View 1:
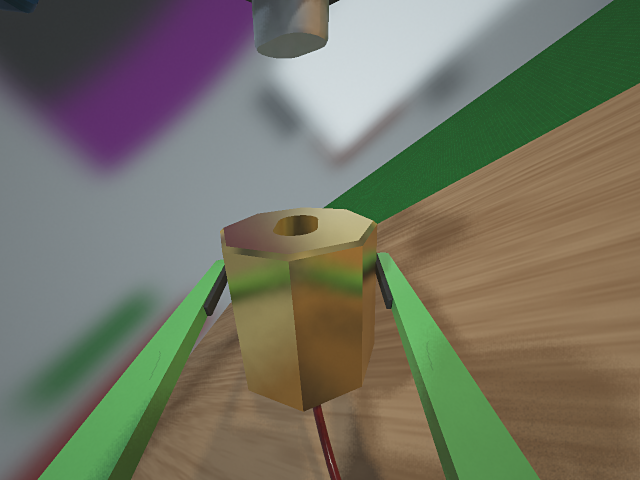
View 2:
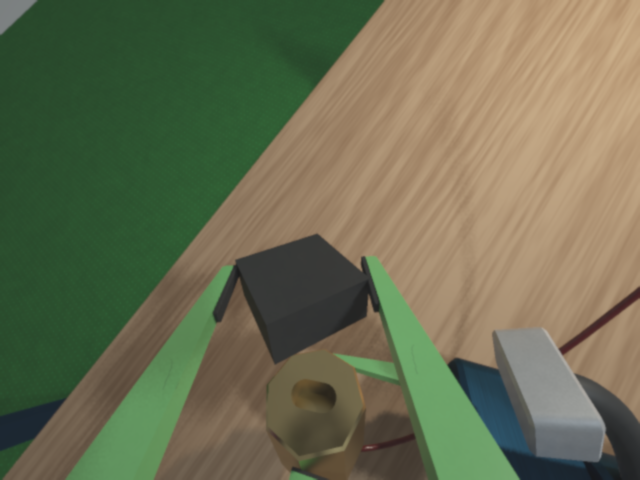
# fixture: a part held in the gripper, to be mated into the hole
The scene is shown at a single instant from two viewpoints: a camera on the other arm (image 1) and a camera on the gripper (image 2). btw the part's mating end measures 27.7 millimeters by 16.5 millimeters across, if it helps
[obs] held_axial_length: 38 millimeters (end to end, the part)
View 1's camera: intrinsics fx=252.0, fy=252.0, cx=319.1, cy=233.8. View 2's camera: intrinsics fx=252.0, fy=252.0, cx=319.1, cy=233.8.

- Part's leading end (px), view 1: (290, 47)
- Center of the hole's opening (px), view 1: (296, 224)
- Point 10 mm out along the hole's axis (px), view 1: (294, 199)
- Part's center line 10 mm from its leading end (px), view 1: (289, 8)
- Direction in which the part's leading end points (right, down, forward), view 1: [-0.01, 0.94, 0.34]
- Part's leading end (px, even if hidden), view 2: (304, 331)
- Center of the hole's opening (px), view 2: (313, 395)
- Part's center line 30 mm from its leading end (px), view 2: (299, 284)
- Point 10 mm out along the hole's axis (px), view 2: (312, 386)
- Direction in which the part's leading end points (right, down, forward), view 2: [0.04, 0.86, 0.51]
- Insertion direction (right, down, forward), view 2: [0.07, 0.83, 0.55]
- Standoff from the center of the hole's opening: 5.90 cm
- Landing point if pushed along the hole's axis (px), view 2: (314, 390)
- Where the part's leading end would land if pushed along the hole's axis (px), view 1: (303, 223)
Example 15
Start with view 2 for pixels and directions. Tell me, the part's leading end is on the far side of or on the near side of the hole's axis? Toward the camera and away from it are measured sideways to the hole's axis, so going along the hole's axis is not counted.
Far side
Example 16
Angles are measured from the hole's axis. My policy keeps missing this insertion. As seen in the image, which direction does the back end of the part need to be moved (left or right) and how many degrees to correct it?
Left, 2 degrees
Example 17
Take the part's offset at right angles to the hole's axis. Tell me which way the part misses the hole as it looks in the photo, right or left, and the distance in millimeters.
Right, 1.0 millimeters
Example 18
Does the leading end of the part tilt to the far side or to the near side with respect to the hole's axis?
Near side
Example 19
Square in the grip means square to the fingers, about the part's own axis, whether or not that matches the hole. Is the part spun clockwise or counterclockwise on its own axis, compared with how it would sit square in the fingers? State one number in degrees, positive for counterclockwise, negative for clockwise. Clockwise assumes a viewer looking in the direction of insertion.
28
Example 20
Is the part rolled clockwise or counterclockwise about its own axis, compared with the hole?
Counterclockwise
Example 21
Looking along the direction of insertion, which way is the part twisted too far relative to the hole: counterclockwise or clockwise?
counterclockwise
